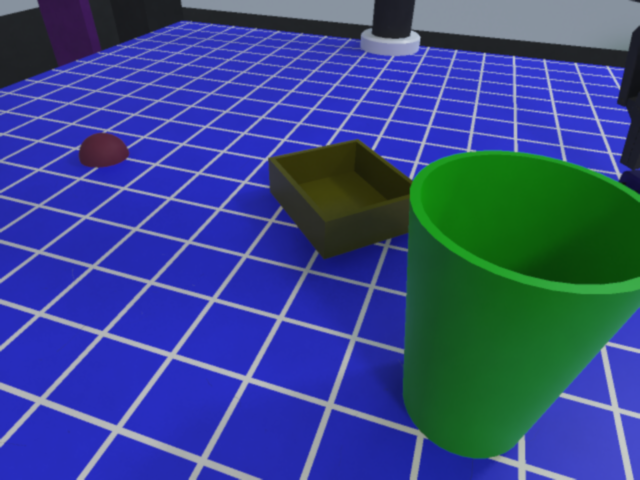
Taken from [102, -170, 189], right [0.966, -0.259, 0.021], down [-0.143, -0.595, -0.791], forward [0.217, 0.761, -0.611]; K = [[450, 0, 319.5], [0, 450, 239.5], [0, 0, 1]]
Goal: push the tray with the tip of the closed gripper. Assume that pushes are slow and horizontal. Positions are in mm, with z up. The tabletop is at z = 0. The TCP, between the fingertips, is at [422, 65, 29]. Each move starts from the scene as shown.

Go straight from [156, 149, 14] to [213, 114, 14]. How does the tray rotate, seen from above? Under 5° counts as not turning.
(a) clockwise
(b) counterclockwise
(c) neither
a

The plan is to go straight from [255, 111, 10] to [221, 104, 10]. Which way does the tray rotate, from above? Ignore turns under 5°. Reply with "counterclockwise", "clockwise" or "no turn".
no turn

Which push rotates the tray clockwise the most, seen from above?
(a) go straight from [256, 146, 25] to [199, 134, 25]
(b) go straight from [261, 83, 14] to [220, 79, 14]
(b)
